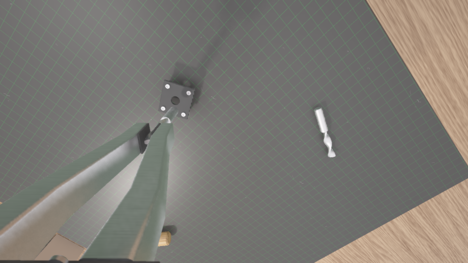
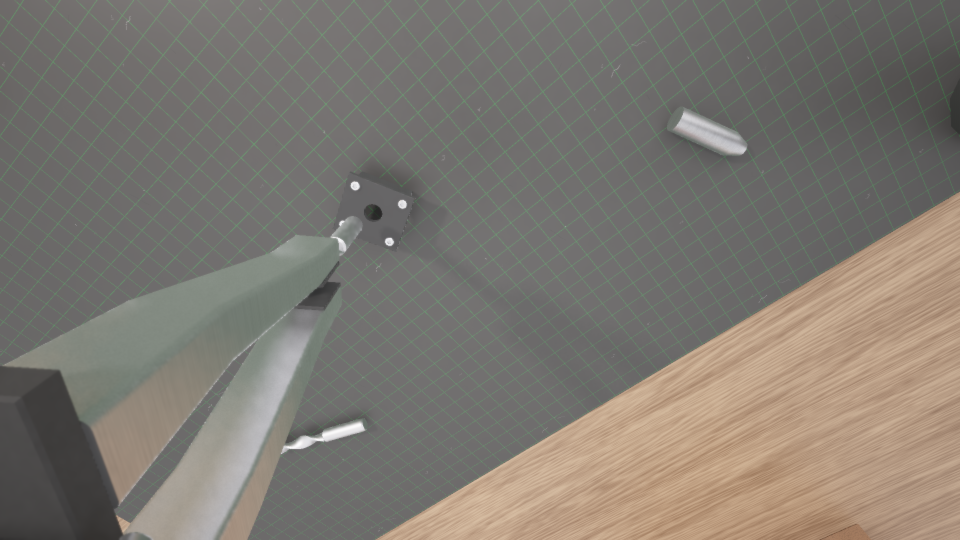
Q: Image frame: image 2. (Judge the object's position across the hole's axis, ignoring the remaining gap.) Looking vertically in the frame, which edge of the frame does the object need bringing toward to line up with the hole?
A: The top edge
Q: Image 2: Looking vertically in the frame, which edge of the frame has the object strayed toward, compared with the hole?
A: The bottom edge
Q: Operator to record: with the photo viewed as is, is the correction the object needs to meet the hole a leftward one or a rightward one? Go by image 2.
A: Rightward
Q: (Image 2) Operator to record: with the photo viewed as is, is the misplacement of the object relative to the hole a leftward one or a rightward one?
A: Leftward
